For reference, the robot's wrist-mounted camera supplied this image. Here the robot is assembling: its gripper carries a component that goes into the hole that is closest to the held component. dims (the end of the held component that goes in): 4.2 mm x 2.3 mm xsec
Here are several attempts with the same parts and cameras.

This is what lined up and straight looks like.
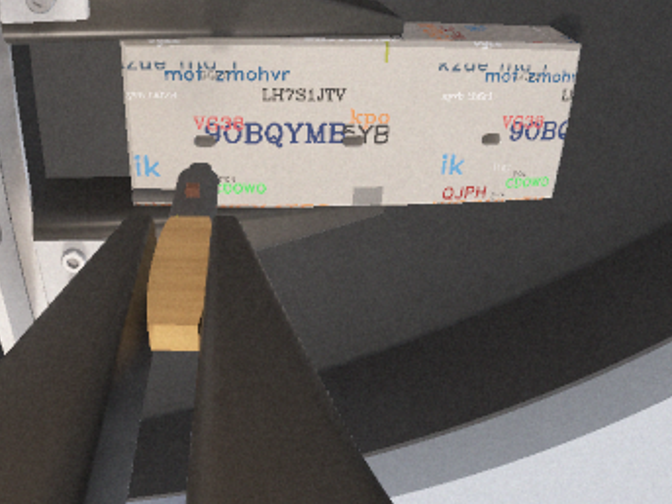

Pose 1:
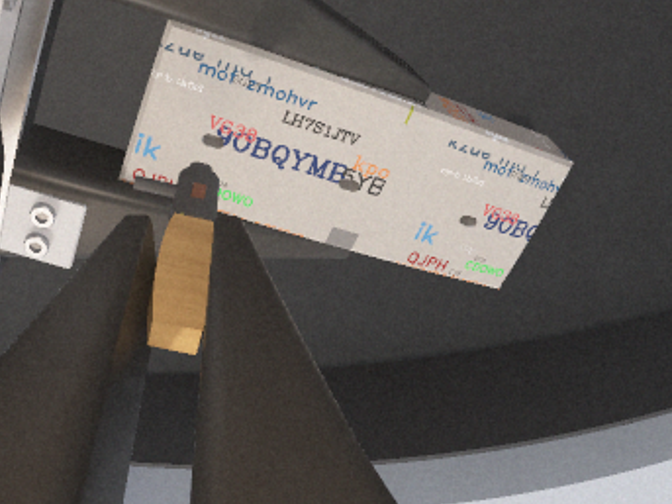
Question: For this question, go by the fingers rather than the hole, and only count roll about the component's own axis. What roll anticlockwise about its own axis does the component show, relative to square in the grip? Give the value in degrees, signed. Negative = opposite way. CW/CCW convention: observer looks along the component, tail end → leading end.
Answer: -14
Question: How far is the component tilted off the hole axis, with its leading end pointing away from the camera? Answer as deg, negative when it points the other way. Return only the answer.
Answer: 0
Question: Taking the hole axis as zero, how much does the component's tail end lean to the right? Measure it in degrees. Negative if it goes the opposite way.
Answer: 0
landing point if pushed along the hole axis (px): (205, 140)
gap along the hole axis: 1.20 cm

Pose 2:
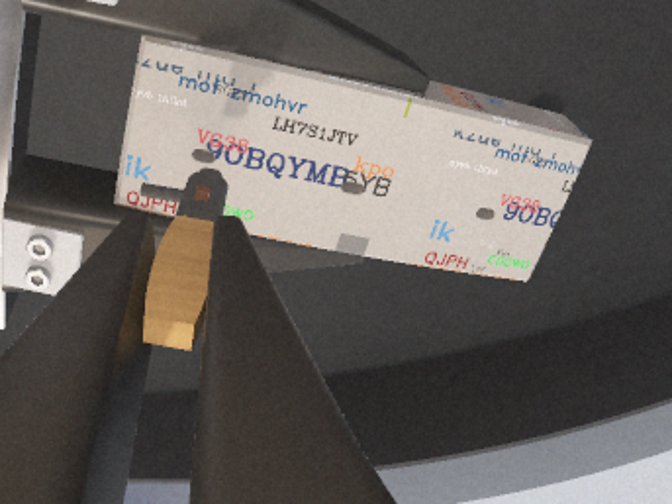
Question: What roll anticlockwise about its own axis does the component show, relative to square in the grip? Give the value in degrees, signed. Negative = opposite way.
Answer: -9
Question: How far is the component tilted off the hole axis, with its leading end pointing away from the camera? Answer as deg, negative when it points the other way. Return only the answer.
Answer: 1
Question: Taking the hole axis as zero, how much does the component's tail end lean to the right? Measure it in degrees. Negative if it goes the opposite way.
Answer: -2
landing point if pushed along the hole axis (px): (213, 159)
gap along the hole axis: 0.61 cm

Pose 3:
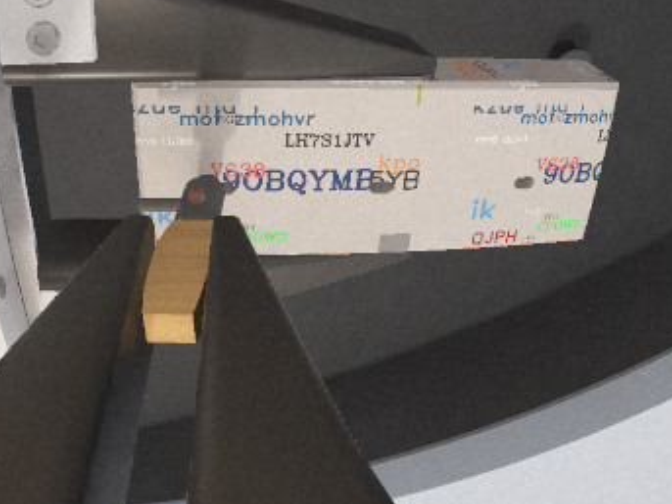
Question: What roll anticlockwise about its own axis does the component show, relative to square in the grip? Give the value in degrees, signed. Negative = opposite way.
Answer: 2
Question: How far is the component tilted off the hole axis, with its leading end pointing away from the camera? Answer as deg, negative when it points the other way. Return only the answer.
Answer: 5
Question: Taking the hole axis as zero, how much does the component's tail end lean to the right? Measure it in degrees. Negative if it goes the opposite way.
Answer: -3
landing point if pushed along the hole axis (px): (207, 178)
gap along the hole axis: 0.06 cm

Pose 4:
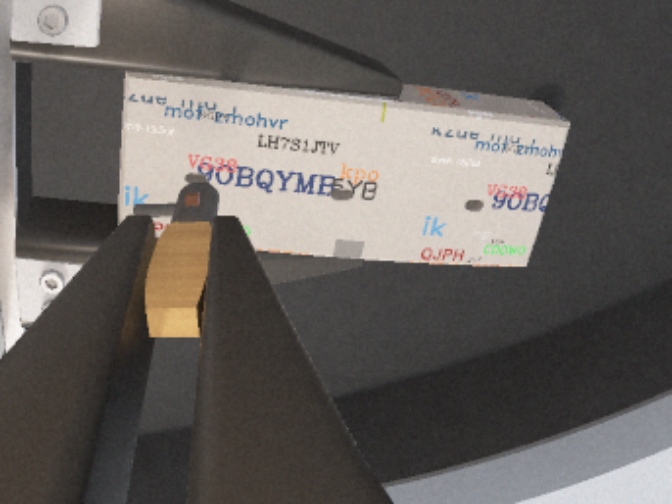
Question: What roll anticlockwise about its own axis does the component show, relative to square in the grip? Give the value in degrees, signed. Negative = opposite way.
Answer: 3
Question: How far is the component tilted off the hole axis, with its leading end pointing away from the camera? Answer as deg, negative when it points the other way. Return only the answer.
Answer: 4
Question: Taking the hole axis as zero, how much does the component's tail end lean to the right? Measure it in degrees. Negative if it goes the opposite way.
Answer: -1
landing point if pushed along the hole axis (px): (204, 165)
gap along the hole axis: 1.04 cm

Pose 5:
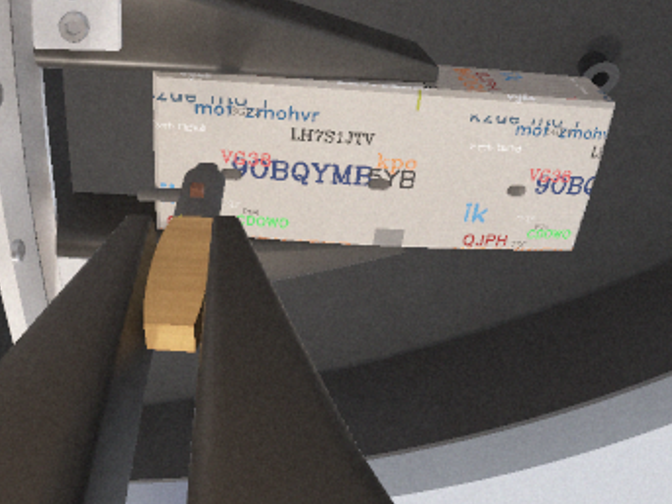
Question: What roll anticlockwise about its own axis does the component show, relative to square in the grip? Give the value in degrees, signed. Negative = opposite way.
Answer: 0
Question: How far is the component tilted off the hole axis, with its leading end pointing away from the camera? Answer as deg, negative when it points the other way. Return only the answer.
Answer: 2
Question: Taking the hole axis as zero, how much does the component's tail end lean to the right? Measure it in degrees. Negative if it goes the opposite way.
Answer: 2
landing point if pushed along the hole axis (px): (214, 143)
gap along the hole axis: 1.00 cm

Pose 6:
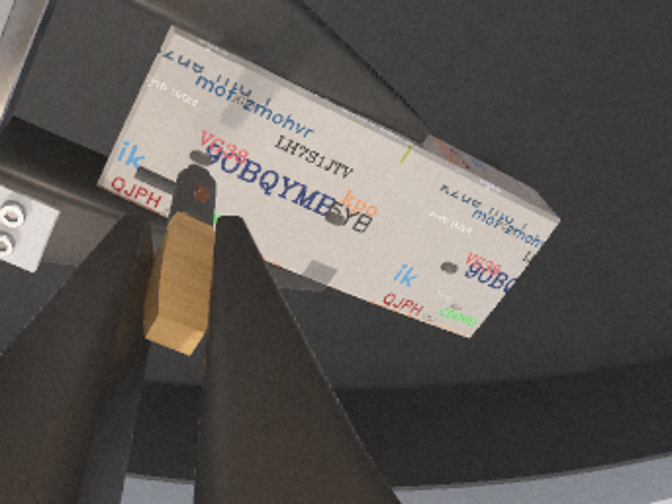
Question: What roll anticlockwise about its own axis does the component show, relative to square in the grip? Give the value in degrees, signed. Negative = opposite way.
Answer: -27
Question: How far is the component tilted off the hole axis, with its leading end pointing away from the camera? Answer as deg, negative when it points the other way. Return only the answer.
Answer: 0
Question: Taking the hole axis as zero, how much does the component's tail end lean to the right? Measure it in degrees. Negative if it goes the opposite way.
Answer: 0
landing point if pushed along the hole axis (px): (200, 158)
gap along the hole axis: 0.55 cm

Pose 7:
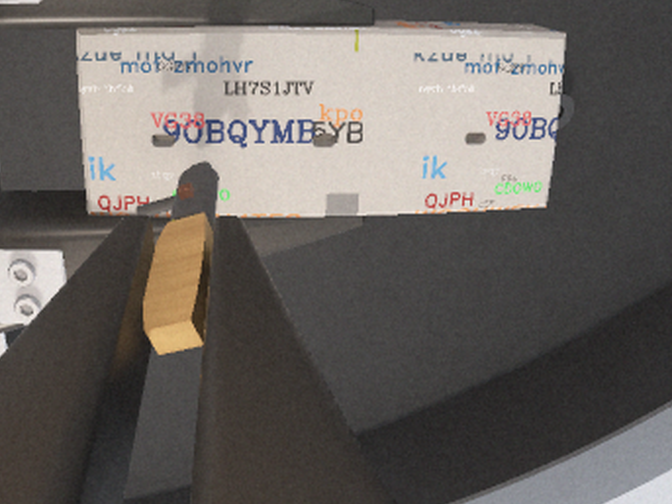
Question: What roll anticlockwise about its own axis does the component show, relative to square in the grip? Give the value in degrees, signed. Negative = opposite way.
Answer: 19
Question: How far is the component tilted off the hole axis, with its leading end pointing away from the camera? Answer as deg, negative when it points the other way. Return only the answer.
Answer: -8
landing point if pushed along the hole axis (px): (201, 163)
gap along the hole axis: 0.27 cm
